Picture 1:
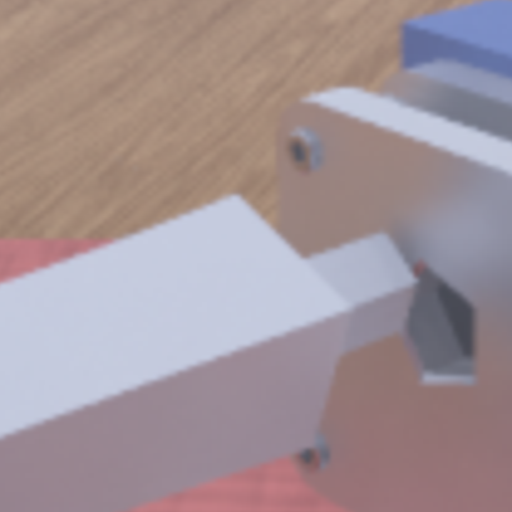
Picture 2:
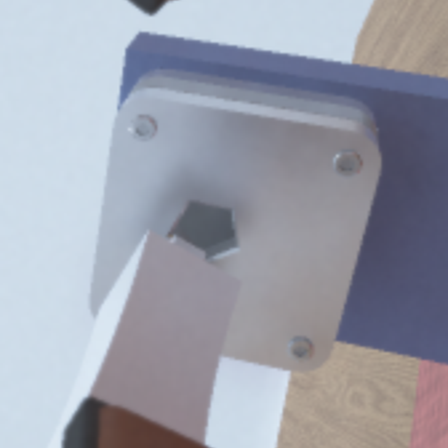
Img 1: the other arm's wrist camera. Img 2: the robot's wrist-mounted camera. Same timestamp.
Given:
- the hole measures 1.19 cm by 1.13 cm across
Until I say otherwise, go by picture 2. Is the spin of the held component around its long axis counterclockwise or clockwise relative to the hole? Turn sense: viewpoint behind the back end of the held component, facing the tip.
clockwise
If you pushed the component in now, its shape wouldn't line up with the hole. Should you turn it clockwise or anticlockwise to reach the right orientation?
Turn it anticlockwise.
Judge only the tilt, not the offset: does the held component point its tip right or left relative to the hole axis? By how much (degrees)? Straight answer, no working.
0 deg
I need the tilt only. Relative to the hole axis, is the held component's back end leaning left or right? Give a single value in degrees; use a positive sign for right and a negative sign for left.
0
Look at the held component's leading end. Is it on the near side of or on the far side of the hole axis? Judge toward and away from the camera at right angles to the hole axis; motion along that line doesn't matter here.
far side
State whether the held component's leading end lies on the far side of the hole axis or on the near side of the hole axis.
far side
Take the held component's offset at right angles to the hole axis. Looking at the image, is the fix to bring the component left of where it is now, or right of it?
The fix is to bring it right.
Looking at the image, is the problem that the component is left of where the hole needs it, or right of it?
It's left of it.
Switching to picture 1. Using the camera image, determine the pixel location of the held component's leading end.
[385, 279]
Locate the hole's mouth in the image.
[435, 327]
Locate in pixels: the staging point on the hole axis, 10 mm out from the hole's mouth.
[358, 358]
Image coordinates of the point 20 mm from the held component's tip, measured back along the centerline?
[224, 338]
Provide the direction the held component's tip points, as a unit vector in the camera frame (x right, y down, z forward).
[0.75, -0.19, 0.64]
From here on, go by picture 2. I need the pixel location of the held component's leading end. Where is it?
[179, 261]
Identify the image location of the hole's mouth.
[205, 232]
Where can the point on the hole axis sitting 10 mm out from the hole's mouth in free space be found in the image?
[198, 255]
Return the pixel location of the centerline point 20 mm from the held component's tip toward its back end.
[163, 312]
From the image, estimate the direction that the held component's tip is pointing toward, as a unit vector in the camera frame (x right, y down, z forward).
[0.28, -0.40, 0.87]
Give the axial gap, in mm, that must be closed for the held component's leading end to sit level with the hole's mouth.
1 mm
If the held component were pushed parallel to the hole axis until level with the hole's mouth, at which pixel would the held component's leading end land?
[180, 258]
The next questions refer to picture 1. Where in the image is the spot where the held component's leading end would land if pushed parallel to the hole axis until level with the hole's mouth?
[393, 276]
